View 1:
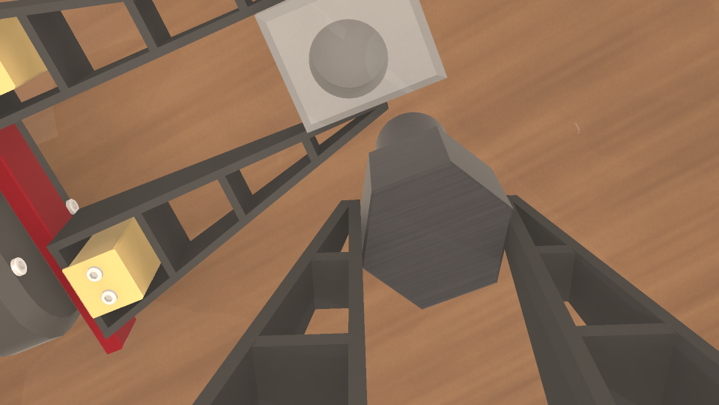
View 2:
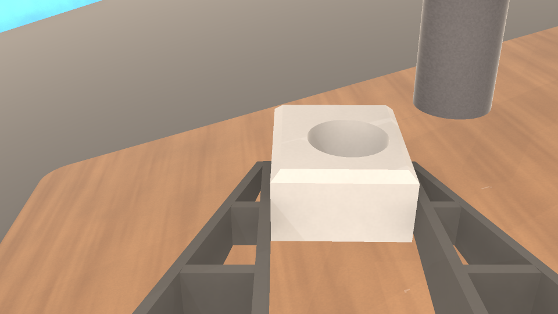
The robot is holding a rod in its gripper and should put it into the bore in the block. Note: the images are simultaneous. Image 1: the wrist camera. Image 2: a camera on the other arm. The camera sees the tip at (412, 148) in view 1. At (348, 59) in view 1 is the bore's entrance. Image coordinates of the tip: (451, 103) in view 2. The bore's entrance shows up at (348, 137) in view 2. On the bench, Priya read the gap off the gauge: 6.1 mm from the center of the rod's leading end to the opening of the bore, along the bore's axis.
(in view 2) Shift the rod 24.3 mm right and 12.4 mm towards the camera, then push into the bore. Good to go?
No. That move goes the wrong way. Shift the rod 24.3 mm left and 12.4 mm towards the camera. Then guide it straight in.
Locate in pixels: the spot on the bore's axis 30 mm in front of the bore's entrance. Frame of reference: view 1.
(347, 87)
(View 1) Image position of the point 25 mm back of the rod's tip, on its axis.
(421, 180)
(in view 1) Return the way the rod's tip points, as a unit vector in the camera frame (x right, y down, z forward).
[-0.02, -0.36, 0.93]
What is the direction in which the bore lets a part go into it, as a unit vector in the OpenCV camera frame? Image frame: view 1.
[-0.01, -0.38, 0.93]
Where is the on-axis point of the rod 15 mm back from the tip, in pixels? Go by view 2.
(459, 46)
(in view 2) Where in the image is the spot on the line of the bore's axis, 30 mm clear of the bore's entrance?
(355, 17)
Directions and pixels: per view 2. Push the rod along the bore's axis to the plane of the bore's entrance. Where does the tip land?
(448, 125)
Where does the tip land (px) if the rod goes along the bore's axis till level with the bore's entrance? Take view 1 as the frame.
(410, 140)
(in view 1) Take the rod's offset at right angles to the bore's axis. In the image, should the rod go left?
Yes
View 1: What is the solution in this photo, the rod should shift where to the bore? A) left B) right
A
